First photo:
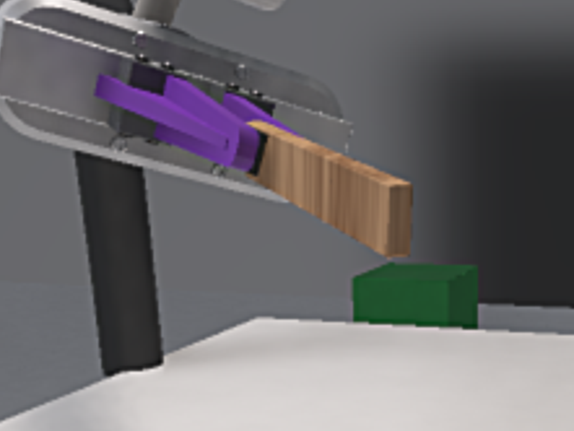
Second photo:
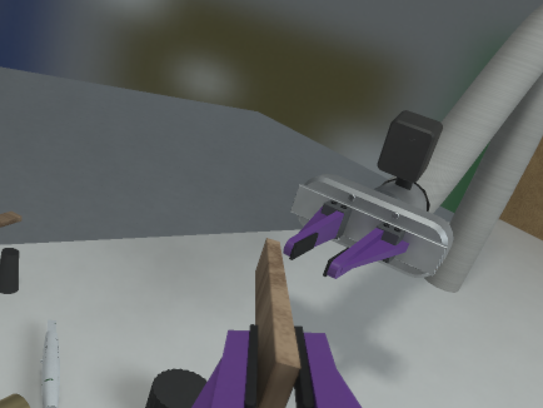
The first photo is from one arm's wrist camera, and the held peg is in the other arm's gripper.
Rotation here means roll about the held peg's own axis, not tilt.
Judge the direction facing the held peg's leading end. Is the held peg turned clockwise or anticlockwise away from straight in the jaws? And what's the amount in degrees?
Anticlockwise, 16°
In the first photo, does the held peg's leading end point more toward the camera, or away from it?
Toward
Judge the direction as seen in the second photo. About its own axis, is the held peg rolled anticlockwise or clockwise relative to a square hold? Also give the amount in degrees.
Clockwise, 16°
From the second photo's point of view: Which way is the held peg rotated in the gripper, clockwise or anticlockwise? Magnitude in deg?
Clockwise, 16°
